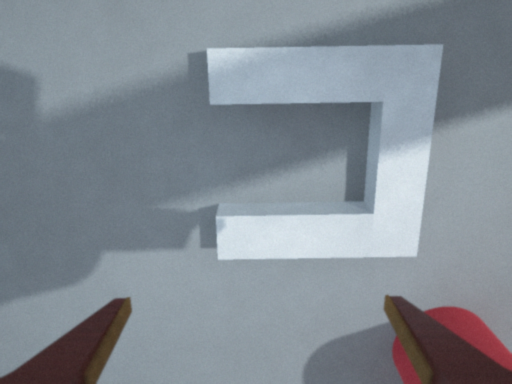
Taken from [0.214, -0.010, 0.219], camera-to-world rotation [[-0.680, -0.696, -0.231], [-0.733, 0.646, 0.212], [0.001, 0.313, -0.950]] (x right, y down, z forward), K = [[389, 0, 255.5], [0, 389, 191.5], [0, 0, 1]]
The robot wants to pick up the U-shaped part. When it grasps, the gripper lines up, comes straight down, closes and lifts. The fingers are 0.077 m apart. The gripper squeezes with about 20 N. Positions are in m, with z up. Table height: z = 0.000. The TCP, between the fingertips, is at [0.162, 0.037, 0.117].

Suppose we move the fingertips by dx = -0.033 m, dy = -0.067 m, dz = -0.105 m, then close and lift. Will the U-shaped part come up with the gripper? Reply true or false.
true

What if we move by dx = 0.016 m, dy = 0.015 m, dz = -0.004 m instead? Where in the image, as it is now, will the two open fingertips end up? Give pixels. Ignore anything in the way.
[65, 293] and [310, 291]

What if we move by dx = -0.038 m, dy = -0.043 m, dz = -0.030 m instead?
[305, 254] and [509, 252]

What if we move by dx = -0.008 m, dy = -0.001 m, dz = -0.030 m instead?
[172, 270] and [373, 268]

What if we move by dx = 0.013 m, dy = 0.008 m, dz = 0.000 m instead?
[79, 292] and [334, 290]
